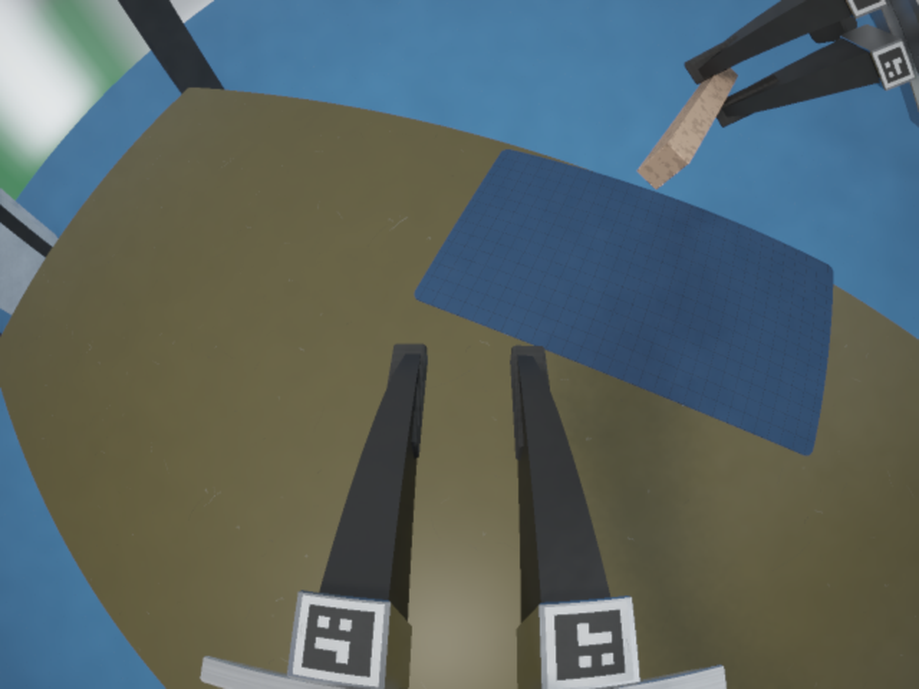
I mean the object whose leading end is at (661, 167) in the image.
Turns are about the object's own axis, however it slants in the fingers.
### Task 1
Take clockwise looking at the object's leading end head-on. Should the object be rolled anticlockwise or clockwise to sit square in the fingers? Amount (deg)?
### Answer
Clockwise, 18°
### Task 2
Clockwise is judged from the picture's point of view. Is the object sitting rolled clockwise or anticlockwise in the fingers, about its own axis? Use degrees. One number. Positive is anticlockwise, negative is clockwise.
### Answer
18
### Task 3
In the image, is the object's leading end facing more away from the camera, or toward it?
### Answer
Toward
